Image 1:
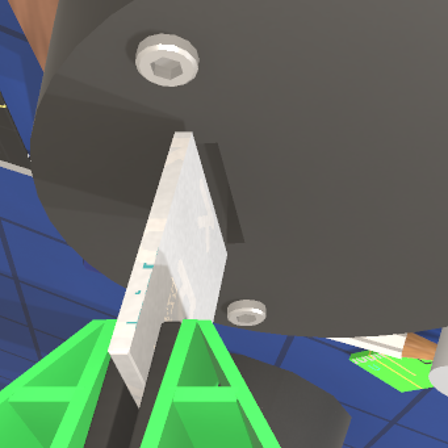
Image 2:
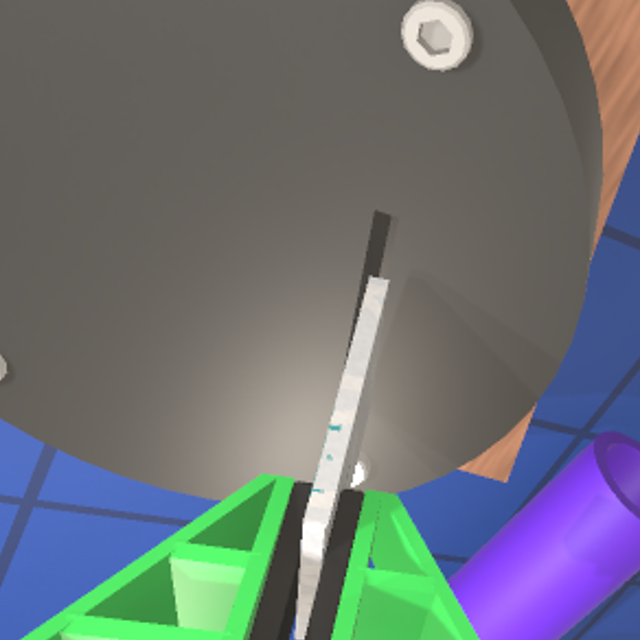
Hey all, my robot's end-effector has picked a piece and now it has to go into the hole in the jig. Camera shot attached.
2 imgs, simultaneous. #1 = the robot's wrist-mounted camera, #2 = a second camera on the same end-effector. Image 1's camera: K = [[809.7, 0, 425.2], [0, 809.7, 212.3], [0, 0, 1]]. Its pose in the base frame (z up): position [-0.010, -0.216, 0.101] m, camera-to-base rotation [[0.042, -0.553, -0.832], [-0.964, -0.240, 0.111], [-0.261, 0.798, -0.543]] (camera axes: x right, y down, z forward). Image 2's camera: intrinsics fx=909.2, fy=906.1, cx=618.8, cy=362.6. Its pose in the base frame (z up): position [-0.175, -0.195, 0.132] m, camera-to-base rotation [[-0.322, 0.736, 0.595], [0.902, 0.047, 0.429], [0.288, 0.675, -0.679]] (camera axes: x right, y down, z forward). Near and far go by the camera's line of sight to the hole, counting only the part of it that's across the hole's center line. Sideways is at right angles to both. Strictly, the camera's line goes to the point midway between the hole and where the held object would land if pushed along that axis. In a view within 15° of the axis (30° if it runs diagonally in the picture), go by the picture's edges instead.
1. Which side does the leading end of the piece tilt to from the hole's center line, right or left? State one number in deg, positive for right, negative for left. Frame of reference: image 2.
-8
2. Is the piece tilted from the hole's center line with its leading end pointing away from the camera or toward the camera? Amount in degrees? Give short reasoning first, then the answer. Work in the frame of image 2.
If it were straight, the piece would be seen about 41° from end-on
It's seen about 49° from end-on
Its rear end leans 49 - 41 = 8° away from the camera, so its leading end points toward the camera
Answer: Toward, 8 degrees
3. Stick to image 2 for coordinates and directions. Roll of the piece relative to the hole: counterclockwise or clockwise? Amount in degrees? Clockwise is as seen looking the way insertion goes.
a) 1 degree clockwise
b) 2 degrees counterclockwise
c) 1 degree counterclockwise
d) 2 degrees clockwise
b
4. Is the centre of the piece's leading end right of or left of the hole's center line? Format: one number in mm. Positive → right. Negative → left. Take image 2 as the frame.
2.5
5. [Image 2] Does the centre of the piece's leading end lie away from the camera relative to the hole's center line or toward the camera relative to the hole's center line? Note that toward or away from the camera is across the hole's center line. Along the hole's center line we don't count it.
Away
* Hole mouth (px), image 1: (222, 197)
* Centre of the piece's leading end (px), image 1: (203, 197)
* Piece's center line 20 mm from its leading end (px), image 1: (172, 320)
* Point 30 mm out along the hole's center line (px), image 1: (215, 400)
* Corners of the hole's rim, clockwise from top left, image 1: (195, 144), (217, 142), (245, 242), (226, 243)
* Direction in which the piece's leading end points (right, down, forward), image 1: [0.00, -0.74, 0.67]
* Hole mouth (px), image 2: (369, 299)
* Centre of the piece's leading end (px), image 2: (370, 347)
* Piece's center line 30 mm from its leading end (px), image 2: (313, 570)
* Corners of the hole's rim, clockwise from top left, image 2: (374, 209), (399, 217), (365, 378), (343, 371)
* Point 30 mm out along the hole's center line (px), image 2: (280, 477)
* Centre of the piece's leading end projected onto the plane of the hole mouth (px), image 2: (376, 333)
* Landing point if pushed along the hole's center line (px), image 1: (204, 179)
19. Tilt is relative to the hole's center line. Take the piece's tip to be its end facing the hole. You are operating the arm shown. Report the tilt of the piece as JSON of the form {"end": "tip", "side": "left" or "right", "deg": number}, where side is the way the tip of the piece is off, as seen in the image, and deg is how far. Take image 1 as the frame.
{"end": "tip", "side": "right", "deg": 8}
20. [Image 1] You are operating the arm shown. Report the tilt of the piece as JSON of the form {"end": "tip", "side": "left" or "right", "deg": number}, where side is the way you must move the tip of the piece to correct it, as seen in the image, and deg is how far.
{"end": "tip", "side": "left", "deg": 8}
